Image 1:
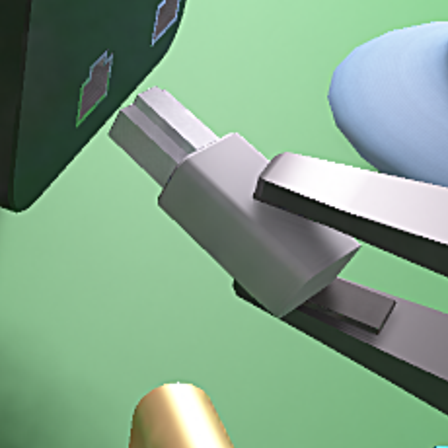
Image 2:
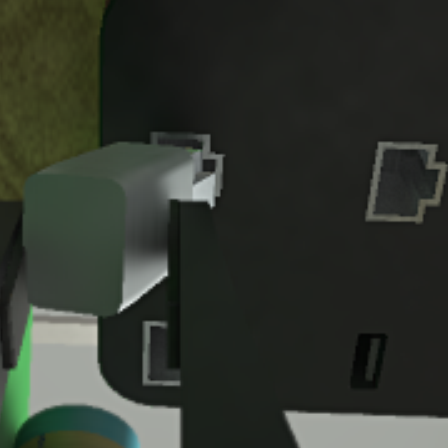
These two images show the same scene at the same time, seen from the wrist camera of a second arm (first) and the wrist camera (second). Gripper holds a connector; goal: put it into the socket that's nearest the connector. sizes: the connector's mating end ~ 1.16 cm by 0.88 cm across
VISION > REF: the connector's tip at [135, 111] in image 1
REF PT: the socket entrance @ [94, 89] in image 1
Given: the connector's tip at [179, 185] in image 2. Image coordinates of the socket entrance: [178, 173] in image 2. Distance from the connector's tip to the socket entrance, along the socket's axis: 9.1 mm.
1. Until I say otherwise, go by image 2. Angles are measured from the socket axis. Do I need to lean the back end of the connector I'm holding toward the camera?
No.

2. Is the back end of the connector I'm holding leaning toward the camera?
Yes.

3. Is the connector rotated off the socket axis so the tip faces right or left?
right

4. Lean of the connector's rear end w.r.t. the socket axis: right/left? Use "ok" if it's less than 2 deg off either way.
left

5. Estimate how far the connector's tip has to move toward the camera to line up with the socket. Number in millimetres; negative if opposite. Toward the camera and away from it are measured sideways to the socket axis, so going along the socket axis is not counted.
-3

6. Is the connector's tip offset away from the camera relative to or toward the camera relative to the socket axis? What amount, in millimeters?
toward, 3 mm
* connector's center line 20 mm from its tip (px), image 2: [137, 208]
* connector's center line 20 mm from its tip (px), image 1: [216, 186]

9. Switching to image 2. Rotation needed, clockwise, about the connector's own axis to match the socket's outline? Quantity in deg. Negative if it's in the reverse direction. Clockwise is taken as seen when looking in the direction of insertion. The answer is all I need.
+3

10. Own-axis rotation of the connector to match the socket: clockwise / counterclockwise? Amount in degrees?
clockwise, 3 deg
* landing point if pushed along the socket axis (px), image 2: [179, 157]
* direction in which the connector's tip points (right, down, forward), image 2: [0.27, -0.20, 0.94]
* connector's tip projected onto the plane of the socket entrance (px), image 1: [88, 96]
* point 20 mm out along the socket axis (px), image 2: [178, 239]

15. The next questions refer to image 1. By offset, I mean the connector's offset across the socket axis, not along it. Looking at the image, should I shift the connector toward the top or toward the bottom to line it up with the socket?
Shift it toward the top of the image.

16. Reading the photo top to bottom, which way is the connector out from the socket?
Toward the bottom
